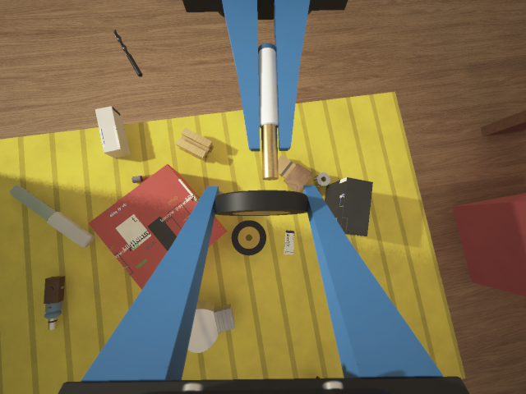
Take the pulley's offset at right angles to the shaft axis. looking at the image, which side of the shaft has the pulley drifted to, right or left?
left
